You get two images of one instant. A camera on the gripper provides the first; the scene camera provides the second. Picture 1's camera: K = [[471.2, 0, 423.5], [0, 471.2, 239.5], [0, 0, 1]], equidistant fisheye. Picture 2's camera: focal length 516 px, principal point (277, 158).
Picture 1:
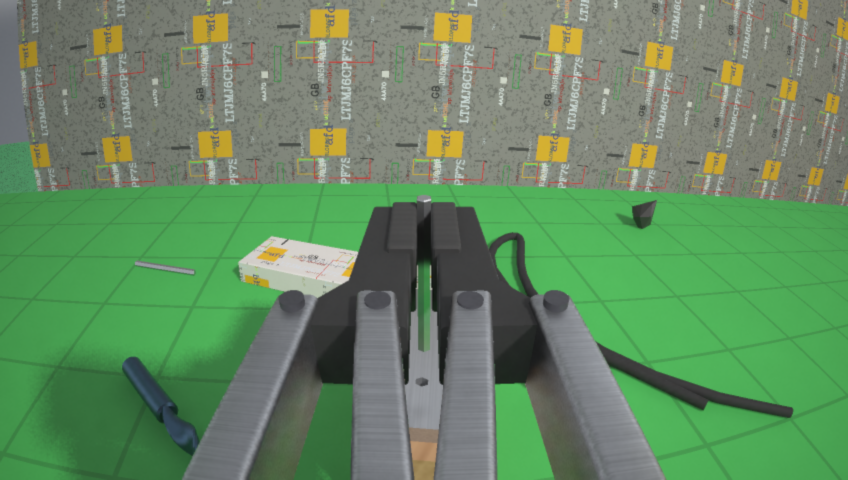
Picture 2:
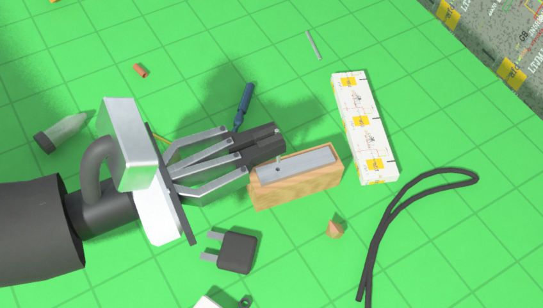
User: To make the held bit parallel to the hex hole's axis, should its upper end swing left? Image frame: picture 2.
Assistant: No
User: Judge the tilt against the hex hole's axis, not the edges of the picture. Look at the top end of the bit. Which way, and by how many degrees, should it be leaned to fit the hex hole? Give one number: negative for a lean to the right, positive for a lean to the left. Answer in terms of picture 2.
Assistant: -5.6°
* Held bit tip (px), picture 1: (423, 348)
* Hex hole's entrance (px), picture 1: (421, 381)
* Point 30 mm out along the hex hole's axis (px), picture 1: (427, 302)
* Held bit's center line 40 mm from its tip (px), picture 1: (423, 229)
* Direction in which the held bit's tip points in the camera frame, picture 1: [0.00, 0.87, 0.50]
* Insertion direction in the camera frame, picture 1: [-0.05, 0.90, 0.42]
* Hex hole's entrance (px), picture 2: (277, 169)
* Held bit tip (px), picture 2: (278, 161)
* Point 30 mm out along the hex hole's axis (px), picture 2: (279, 152)
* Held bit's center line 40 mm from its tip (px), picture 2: (277, 136)
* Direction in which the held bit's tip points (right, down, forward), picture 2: [0.03, 0.55, 0.84]
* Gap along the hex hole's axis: 14 mm
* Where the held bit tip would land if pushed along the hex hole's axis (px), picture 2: (277, 169)
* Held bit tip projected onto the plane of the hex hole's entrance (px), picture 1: (421, 381)
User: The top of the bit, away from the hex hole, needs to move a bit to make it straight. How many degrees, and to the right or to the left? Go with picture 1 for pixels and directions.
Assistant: 2.9° to the right
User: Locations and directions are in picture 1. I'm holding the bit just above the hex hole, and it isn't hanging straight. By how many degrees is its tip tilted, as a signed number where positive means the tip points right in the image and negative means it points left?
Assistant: 2.9°
